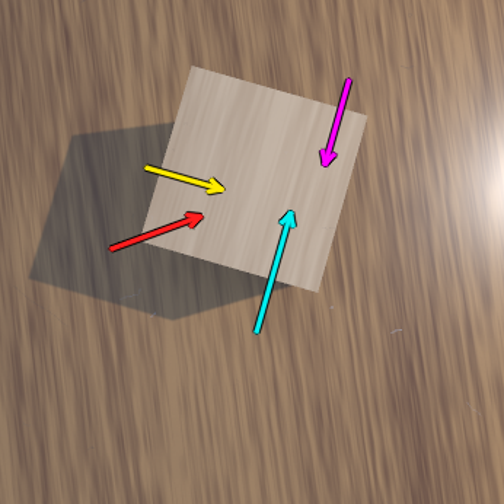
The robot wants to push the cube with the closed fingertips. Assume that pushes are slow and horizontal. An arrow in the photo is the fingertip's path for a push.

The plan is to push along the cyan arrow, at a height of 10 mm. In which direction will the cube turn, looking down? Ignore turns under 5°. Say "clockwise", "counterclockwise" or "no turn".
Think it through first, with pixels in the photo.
The push goes from [256, 331] to [290, 213].
In the photo, it goes mostly up.
The center of mass is at [254, 190]. Projected to the push's height, it's at [254, 196].
The push's line passes right of the center of mass.
Pushing up, right of the center of mass, turns it counterclockwise.
Answer: counterclockwise
